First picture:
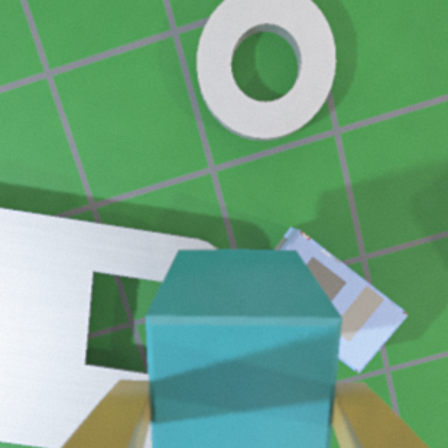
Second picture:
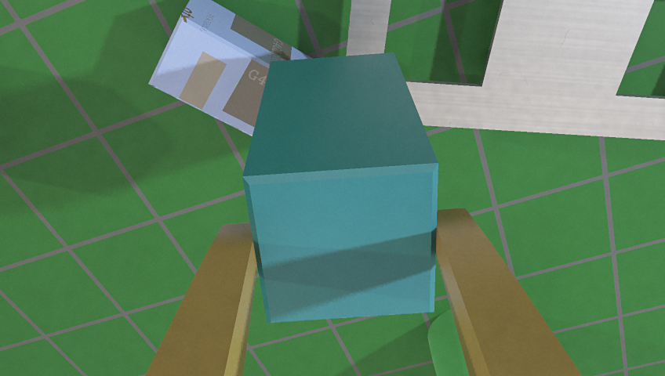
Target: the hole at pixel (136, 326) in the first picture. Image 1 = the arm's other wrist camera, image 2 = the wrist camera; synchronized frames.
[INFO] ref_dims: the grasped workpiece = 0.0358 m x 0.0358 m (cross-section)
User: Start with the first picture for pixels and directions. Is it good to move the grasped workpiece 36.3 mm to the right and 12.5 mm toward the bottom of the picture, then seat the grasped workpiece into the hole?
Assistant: Not yet. That move goes the wrong way. Tilt the grasped workpiece's tail end 6 degrees toward the top of the picture, pivoting on its tip. Roll it 8 degrees clockwise, as seen from its tail end. Shift the grasped workpiece 36.3 mm to the left and 12.5 mm toward the bottom of the picture. Then guide it straight in.
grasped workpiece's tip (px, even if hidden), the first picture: [236, 305]
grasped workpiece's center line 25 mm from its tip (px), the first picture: [237, 330]
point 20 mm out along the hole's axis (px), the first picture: [127, 338]
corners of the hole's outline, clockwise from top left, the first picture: [92, 270], [191, 285], [178, 379], [84, 365]
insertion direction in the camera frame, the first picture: [0.01, -0.27, 0.96]
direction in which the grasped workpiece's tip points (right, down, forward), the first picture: [0.02, -0.37, 0.93]
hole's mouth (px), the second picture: [441, 33]
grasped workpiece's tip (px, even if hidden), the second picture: [336, 112]
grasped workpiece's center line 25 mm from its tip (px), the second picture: [338, 148]
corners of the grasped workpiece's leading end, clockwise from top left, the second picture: [275, 63], [389, 55], [391, 157], [287, 164]
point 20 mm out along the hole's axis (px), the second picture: [452, 57]
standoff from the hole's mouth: 26.6 mm
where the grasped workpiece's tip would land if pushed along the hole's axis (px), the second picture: [334, 76]
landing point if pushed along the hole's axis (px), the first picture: [234, 293]

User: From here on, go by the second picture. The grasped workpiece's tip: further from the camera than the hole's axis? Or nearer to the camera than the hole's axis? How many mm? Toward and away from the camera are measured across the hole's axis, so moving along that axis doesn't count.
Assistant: further, 4.7 mm

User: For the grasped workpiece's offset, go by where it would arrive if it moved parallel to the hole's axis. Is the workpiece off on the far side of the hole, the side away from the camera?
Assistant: Yes
